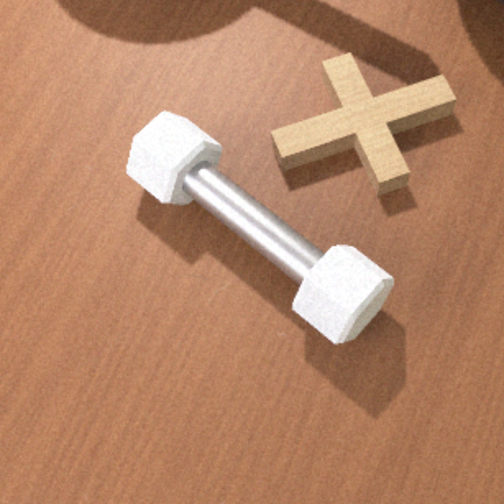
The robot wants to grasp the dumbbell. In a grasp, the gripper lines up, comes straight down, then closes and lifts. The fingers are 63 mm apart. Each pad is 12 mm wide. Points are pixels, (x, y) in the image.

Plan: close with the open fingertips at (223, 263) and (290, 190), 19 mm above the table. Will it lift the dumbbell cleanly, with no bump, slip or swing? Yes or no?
Yes
